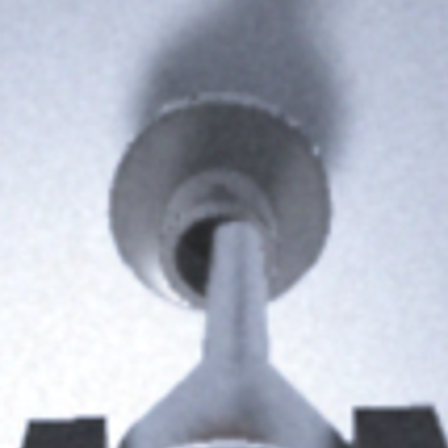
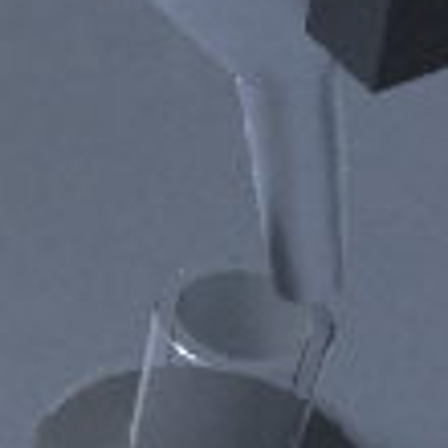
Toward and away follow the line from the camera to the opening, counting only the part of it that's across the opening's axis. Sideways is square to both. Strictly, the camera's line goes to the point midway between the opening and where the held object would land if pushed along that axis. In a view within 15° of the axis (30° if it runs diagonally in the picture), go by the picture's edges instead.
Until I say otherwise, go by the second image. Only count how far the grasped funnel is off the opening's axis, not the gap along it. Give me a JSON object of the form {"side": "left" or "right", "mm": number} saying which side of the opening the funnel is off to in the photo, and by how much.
{"side": "right", "mm": 7.5}

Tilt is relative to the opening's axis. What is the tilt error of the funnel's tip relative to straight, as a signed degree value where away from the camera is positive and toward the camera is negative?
+10°

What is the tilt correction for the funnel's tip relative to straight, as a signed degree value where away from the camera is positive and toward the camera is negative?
-10°

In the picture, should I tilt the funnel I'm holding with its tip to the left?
Yes
